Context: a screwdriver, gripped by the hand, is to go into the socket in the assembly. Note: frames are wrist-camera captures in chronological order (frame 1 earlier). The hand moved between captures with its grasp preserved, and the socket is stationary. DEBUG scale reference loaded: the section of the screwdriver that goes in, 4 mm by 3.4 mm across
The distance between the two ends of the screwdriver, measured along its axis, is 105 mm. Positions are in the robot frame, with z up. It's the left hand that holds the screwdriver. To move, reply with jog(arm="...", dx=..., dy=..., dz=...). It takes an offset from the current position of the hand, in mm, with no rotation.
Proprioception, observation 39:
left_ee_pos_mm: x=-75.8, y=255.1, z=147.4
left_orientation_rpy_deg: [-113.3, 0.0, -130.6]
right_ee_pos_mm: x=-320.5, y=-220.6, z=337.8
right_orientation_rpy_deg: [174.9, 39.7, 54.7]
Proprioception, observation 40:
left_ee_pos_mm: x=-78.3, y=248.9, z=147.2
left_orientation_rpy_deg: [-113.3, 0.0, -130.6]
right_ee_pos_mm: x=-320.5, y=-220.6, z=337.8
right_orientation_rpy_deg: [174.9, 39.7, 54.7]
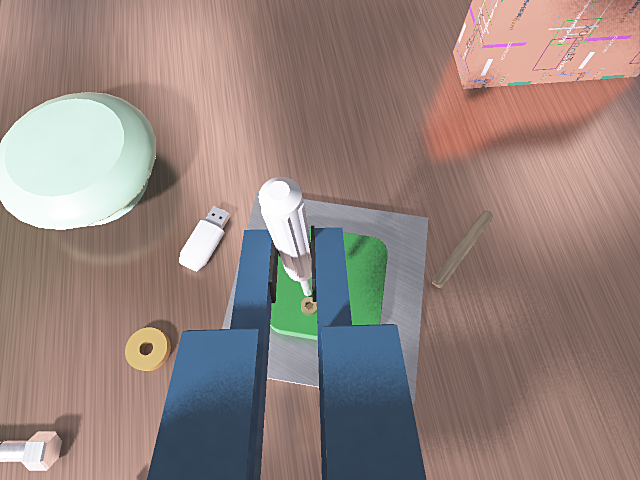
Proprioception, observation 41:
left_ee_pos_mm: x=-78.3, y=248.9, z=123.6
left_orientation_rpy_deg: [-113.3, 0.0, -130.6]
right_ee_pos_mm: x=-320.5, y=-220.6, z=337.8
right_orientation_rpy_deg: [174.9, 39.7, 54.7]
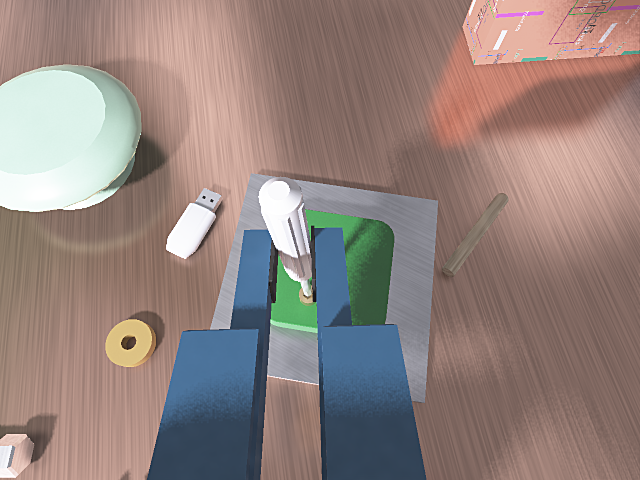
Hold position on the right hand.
jog(arm="right", dx=0.0, dy=0.0, dz=0.0)
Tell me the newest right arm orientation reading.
[174.9, 39.7, 54.7]
